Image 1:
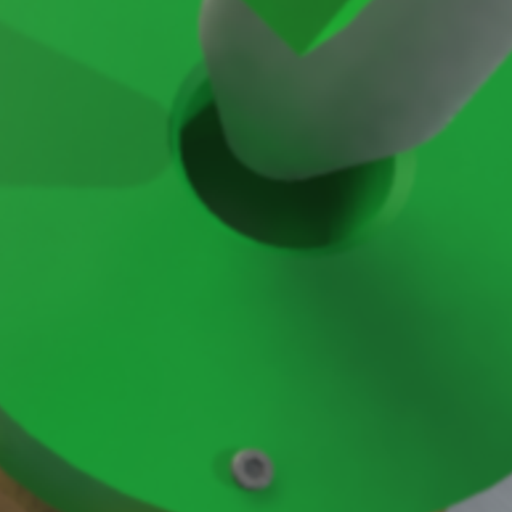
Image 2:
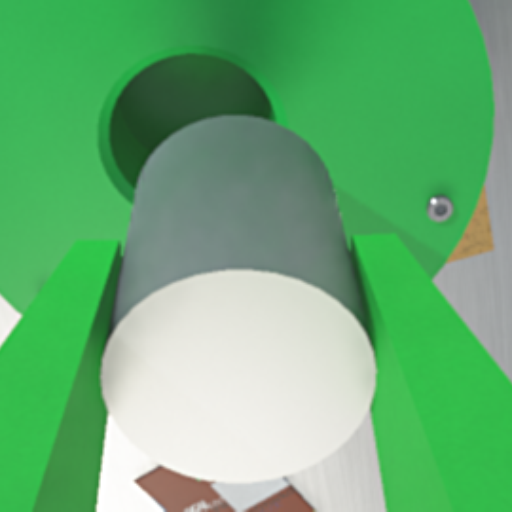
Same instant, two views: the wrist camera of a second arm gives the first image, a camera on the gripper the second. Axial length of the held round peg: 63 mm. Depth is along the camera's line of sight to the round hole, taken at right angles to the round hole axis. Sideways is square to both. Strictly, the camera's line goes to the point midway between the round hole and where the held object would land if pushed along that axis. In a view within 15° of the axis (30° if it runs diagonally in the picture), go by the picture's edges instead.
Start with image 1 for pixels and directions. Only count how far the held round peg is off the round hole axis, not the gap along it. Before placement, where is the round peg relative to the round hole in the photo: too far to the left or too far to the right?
It's too far to the left.
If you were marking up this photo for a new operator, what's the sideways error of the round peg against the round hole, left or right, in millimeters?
Left, 2.2 mm
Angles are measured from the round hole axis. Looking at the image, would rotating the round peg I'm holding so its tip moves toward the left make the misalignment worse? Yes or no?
No
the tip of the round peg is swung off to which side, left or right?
right
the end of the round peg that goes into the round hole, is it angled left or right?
right
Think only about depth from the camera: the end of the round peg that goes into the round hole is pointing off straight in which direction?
Toward the camera
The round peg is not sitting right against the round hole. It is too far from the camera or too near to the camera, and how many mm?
Too near to the camera, by 6.7 mm.
